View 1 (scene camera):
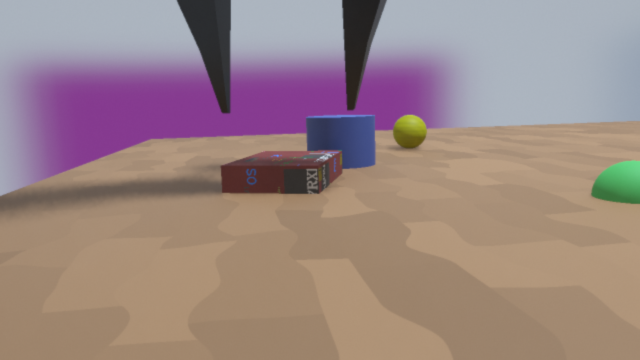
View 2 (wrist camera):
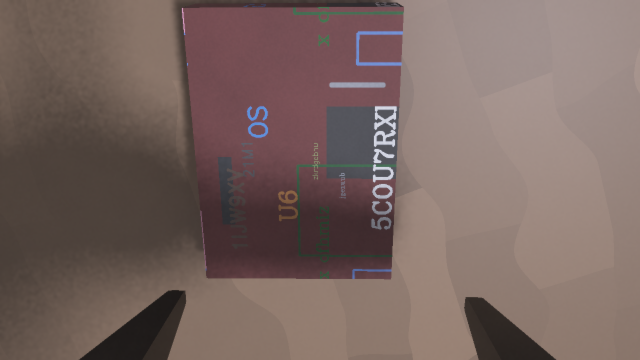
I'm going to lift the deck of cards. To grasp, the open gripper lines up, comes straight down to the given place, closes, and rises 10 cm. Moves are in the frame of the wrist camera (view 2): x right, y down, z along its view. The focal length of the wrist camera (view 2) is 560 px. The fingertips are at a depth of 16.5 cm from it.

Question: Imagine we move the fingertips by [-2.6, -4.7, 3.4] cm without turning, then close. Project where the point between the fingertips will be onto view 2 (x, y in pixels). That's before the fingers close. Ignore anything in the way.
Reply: [250, 146]

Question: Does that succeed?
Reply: No

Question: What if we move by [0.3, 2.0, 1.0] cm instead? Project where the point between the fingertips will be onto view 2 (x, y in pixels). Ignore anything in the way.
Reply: [332, 357]

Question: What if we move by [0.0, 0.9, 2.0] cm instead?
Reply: [324, 312]

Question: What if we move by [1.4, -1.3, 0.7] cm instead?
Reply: [371, 251]

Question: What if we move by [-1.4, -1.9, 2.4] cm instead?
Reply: [282, 227]

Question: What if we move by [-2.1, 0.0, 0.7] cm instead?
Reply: [256, 293]

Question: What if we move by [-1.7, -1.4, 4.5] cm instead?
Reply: [279, 236]

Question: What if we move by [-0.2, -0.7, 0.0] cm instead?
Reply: [318, 274]
